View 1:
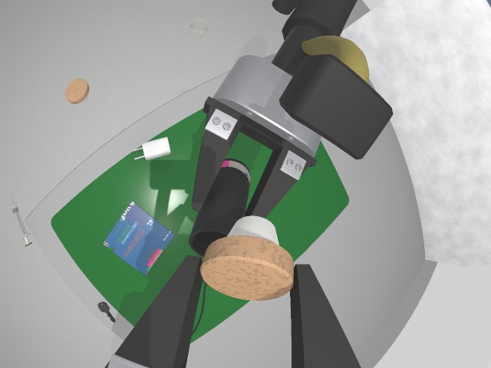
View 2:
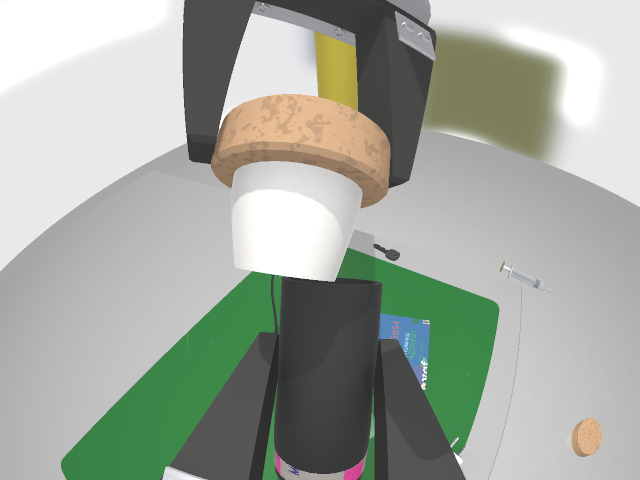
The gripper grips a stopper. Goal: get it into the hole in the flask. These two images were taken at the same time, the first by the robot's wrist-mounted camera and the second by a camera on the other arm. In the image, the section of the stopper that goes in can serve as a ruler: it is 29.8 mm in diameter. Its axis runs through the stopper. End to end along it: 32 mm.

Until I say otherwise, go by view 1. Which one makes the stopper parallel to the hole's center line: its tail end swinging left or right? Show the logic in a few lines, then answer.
Leading end at (254, 230)
30 mm back along its center line: (246, 280)
If it were straight, that would be at (252, 280)
The difference has a component of 5.9 px left
At about 2.25 px/mm, that's 5.9 / 2.25 = 2.6 mm
Its tail end leans asin(2.6 / 30) = 5° that way, so its leading end points right
=> right

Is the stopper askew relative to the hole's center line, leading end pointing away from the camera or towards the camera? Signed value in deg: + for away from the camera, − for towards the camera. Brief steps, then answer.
If it were straight, the stopper would be seen about 49° from end-on
It's seen about 49° from end-on
Its tail end leans 49 - 49 = 0°
=> 0

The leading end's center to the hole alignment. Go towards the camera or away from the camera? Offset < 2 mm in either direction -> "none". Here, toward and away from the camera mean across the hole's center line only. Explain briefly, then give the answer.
View 1: leading end at (254, 230), hole at (214, 246)
View 2: leading end at (284, 274), hole at (332, 280)
Let g be the gap along the axis, d the offset away from view 1's camera, and s the offset to the right in view 1
s ≈ 21.8 mm
In view 1 it looks -12.9 mm out along the axis: 0.82 g + 0.57 d - 0.06 s = -12.9
In view 2 it looks 0.6 mm out along the axis: 1.0 g + 0.07 d - 0.03 s = 0.6
Solving: g = 3.0 mm, d = -24.6 mm
=> away

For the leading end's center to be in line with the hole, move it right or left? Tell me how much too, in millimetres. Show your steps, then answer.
Leading end at (254, 230), hole at (214, 246)
Gap along the axis ≈ 2.8 mm
Pushed straight in, it lands at (255, 226)
Its miss has a component of 37.1 px right
Scale that way ≈ 1.7 px/mm
Offset = 37.1 / 1.7 = 21.8 mm
=> left, 21.8 mm
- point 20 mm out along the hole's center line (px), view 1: (208, 273)
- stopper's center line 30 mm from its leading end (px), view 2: (303, 150)
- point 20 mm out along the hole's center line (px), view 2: (335, 221)
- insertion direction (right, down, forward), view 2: [-0.05, 1.00, -0.08]
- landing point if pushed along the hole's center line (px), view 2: (284, 287)

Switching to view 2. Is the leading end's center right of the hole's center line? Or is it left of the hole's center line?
left

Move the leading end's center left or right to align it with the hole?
right
